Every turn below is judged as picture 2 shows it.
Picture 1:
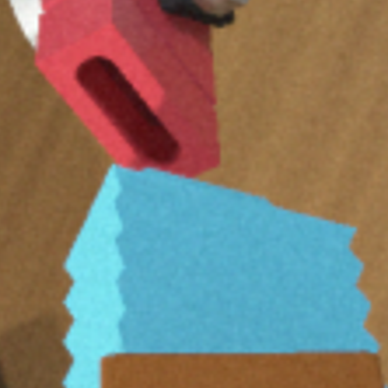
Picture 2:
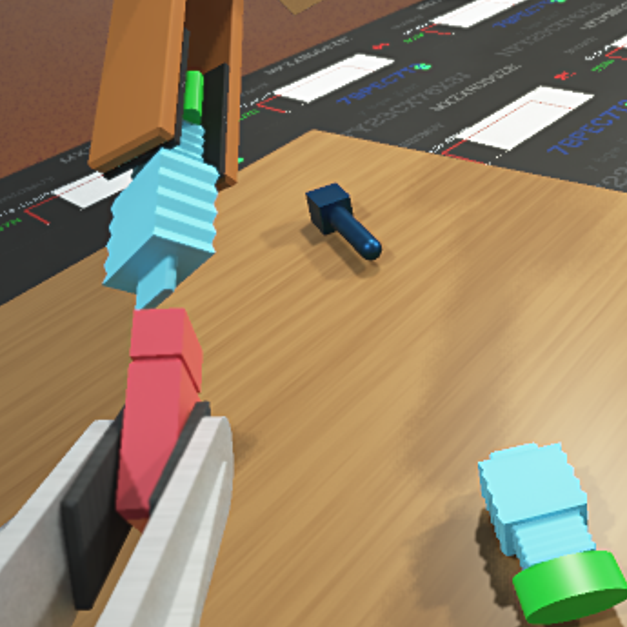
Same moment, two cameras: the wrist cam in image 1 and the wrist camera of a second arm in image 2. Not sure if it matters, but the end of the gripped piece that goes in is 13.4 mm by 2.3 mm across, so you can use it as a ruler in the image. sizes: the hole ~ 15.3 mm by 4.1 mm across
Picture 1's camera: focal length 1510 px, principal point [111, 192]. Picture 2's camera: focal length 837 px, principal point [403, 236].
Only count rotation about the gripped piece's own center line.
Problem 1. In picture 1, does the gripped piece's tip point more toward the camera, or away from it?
Away

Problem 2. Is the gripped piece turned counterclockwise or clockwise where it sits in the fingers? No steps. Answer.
Counterclockwise

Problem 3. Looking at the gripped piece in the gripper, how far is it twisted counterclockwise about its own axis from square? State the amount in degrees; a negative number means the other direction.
19
